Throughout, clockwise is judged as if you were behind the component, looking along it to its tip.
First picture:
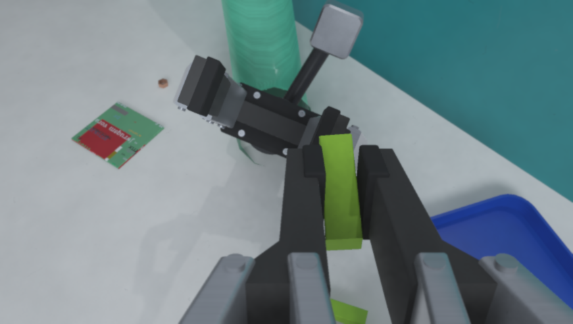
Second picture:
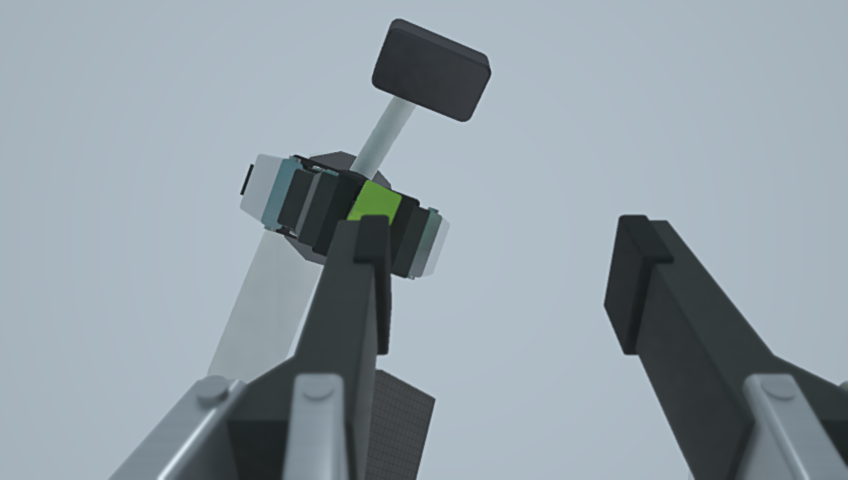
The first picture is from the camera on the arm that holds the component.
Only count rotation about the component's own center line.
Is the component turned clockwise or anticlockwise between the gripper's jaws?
anticlockwise

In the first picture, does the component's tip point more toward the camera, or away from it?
away
